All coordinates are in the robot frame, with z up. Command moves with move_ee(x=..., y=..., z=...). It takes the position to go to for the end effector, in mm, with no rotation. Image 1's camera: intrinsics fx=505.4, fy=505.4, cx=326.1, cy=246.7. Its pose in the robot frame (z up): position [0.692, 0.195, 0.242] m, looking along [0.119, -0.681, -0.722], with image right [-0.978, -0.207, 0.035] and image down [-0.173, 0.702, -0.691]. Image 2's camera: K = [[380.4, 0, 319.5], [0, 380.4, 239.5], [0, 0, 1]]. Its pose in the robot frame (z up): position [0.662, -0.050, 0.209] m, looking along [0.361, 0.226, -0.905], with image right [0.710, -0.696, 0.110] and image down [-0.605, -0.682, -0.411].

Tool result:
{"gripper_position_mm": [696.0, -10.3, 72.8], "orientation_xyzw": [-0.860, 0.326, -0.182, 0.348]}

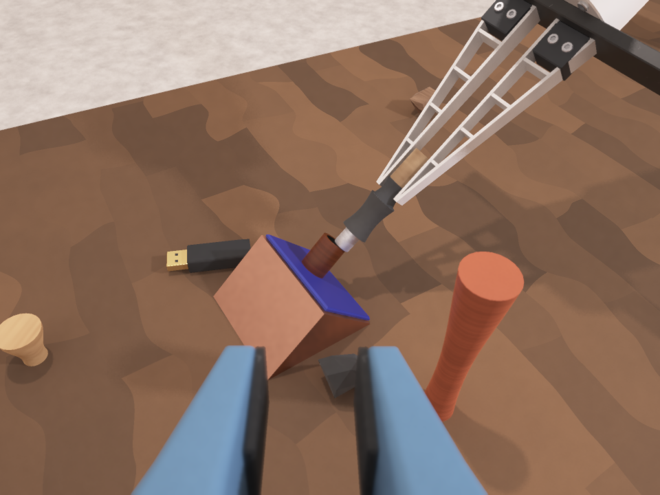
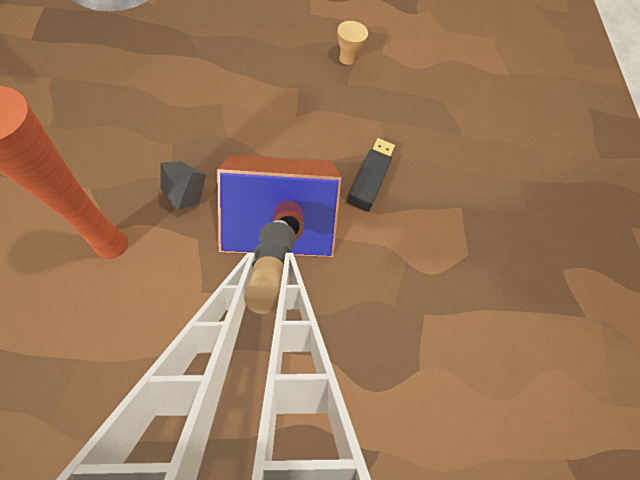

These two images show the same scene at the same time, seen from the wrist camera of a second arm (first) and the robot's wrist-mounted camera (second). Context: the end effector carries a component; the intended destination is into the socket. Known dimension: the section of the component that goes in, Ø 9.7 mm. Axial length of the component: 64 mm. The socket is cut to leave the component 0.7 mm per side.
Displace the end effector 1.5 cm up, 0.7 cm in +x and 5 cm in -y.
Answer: move_ee(x=703.0, y=-60.3, z=87.8)
